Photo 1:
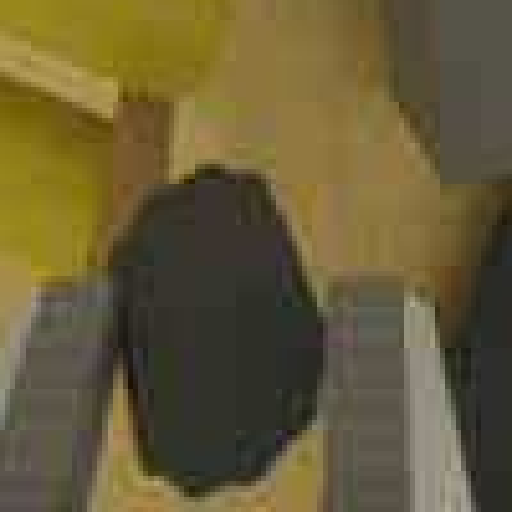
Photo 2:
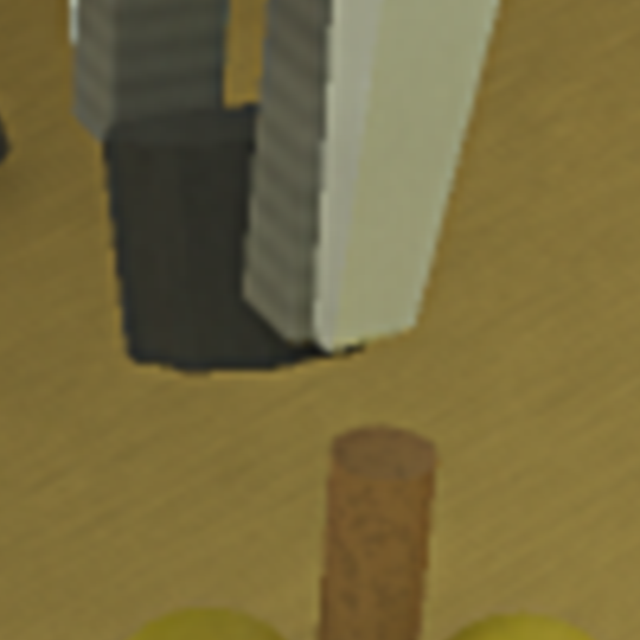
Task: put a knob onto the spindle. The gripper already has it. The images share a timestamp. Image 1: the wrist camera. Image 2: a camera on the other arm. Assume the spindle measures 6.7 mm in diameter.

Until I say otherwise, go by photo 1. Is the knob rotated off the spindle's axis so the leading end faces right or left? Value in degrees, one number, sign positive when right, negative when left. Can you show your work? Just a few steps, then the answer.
Leading end at [196, 252]
10 mm back along its center line: [225, 351]
If it were straight, that would be at [189, 357]
The difference has a component of 35.2 px right
At about 12.37 px/mm, that's 35.2 / 12.37 = 2.8 mm
Its back end leans asin(2.8 / 10) = 16° that way, so its leading end points left
Final answer: -16

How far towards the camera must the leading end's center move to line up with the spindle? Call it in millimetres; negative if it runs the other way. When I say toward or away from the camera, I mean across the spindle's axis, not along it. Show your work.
Photo 1: leading end at [196, 252], spindle at [123, 266]
Photo 2: leading end at [254, 341], spindle at [383, 452]
Let g be the gap along the axis, d the offset away from photo 1's camera, and s the offset to the right in photo 1
s ≈ 6.5 mm
In photo 1 it looks -1.3 mm out along the axis: 0.65 g + 0.76 d - 0.03 s = -1.3
In photo 2 it looks -8.5 mm across the axis (right is positive): 0.89 d - 0.46 s = -8.5
Solving: g = 5.5 mm, d = -6.2 mm
Final answer: -6.2
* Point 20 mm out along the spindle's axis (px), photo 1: [91, 492]
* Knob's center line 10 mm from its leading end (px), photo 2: [239, 180]
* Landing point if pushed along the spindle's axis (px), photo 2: [251, 418]
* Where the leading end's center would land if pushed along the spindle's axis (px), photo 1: [199, 203]
